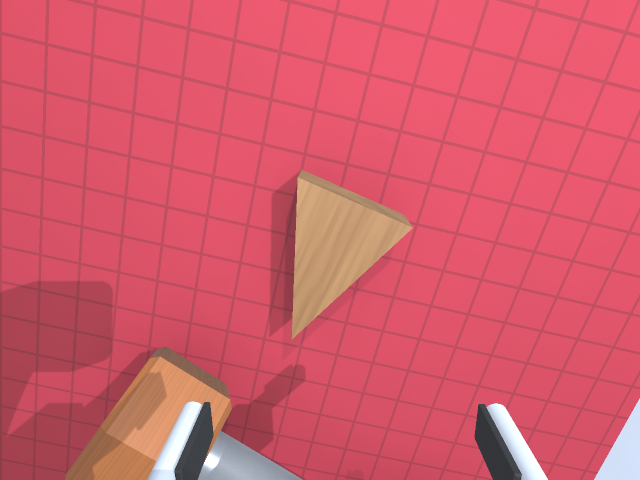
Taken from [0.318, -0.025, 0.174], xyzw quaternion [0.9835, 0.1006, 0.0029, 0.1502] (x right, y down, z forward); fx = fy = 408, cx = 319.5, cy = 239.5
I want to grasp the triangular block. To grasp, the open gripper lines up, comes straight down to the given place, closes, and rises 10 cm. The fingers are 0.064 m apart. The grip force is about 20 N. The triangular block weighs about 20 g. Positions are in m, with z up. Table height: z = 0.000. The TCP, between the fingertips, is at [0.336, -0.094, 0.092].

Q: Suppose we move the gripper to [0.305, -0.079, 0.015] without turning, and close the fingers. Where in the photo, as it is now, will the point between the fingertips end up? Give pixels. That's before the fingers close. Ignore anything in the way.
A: [272, 243]

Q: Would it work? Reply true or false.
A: false
